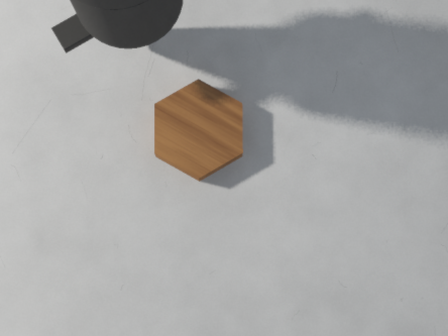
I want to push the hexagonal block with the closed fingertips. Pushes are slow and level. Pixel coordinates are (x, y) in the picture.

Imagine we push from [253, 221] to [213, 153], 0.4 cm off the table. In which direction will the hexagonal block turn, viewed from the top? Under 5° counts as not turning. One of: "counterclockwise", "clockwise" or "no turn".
no turn
